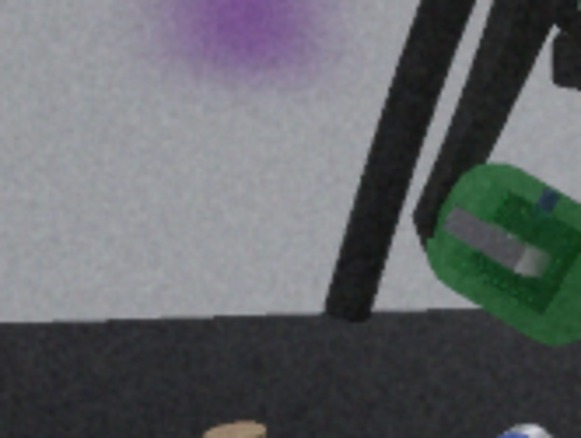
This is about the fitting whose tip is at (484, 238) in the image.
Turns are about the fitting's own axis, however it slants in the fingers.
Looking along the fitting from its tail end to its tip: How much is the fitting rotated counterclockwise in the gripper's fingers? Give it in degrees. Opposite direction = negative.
19

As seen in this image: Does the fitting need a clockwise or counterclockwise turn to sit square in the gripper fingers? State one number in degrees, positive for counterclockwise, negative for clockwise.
19

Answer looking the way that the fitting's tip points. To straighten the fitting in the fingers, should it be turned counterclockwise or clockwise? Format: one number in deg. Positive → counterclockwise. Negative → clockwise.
-19

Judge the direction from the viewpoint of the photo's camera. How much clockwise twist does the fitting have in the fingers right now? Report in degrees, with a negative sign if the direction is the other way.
19
